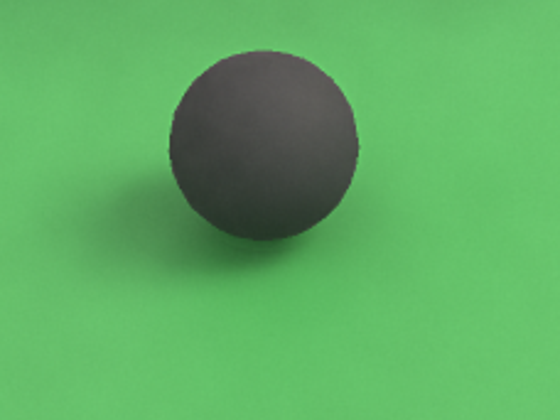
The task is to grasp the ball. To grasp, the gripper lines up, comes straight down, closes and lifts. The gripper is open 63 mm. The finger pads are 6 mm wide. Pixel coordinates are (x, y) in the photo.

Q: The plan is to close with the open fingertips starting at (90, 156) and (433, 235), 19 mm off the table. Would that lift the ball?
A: No
